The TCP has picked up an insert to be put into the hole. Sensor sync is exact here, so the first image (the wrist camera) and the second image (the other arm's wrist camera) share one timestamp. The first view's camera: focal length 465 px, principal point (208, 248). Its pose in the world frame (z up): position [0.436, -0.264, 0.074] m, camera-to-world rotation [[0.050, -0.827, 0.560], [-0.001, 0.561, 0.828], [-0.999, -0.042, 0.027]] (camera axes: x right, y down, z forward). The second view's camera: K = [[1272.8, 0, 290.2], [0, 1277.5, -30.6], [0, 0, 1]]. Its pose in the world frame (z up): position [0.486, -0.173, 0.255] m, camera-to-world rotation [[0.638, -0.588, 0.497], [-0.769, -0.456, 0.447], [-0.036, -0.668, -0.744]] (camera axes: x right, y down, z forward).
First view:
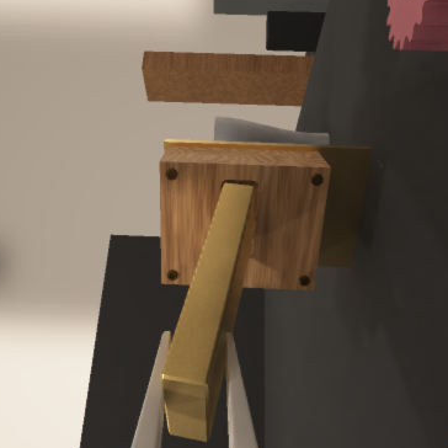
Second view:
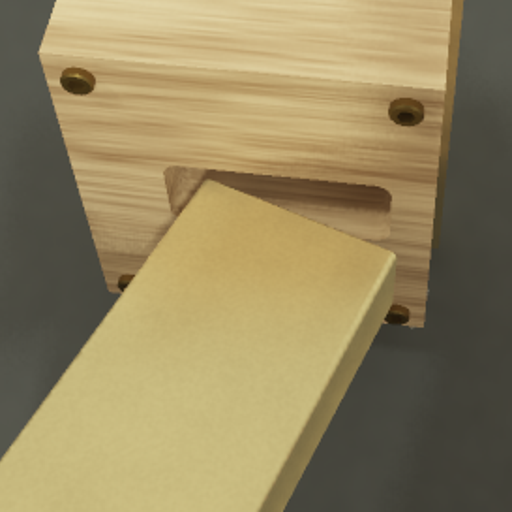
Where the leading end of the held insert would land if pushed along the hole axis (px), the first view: (238, 211)
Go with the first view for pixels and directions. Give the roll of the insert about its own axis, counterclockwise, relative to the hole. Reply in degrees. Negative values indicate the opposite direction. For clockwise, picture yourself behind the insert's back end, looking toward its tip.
0
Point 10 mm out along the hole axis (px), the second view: (269, 255)
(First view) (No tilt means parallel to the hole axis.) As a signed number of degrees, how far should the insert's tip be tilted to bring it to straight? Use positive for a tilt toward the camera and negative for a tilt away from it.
-18°
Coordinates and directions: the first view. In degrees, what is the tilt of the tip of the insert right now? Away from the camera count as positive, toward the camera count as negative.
-18°
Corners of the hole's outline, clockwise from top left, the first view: (221, 179), (259, 180), (253, 258), (218, 257)
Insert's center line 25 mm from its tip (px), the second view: (227, 353)
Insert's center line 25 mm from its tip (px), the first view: (228, 252)
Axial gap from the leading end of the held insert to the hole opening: 6.4 mm
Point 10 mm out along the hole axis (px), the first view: (238, 228)
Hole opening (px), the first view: (238, 220)
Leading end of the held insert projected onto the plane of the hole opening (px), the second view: (304, 205)
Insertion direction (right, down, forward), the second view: [0.14, -0.74, 0.66]
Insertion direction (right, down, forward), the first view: [0.04, -0.41, 0.91]
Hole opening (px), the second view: (277, 203)
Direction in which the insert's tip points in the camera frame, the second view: [0.45, -0.56, 0.70]
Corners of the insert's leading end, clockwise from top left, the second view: (210, 179), (394, 252), (389, 299), (212, 226)
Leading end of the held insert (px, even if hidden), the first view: (238, 215)
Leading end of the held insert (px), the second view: (299, 238)
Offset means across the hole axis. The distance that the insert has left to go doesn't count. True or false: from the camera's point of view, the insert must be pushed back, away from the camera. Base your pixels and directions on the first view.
True
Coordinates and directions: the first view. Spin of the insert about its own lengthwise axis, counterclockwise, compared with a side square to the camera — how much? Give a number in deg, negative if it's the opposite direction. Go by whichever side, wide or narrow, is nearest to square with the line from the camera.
10
